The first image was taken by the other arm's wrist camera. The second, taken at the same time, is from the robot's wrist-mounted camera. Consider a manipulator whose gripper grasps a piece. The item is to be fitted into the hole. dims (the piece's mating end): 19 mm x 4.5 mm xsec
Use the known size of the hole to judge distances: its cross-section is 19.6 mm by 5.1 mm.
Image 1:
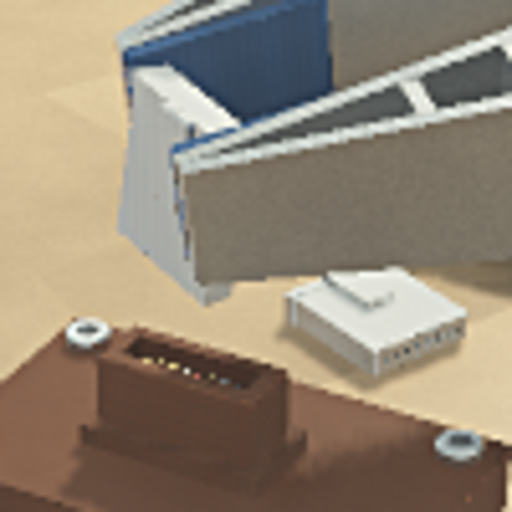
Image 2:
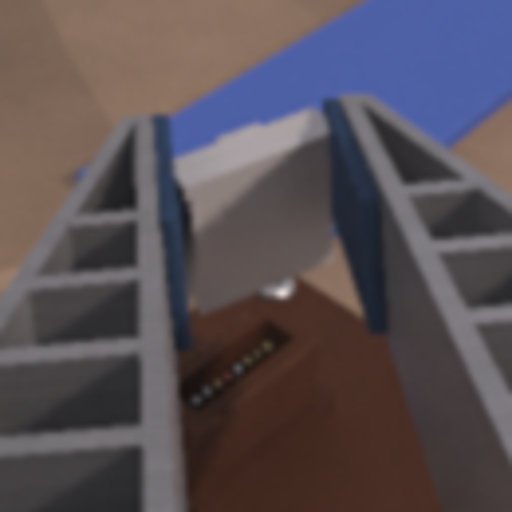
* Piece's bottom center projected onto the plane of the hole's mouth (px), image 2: [254, 354]
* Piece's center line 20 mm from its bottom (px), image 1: [194, 124]
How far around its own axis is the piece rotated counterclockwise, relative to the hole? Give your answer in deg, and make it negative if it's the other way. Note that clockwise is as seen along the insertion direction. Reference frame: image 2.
-21
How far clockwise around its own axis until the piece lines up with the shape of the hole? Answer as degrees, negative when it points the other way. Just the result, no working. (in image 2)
-21
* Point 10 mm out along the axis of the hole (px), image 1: [191, 294]
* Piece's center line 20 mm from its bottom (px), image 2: [252, 161]
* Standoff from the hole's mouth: 0.013 m
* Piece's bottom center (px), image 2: [260, 277]
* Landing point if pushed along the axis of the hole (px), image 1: [174, 353]
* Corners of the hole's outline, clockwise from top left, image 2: [168, 390], [266, 318], [295, 337], [197, 412]
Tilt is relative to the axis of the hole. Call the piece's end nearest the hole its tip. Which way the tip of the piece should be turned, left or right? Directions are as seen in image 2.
It should be turned to the left.
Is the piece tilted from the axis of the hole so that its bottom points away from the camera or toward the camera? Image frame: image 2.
Away
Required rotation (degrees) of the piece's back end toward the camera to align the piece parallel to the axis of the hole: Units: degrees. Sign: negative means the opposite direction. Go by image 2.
-8
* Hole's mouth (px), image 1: [191, 362]
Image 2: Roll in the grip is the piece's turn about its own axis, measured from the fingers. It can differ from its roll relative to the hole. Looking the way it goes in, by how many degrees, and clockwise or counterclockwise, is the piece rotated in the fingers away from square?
It's rotated 21° counterclockwise away from square.
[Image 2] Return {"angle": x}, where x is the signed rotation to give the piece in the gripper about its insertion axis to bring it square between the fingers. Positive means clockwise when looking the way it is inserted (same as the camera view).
{"angle": 21}
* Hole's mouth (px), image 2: [233, 363]
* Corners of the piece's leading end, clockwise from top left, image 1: [115, 231], [142, 222], [230, 299], [203, 309]
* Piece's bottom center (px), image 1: [172, 265]
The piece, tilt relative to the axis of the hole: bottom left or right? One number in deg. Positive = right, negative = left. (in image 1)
-9
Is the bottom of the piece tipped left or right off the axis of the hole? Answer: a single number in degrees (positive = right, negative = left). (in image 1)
-9
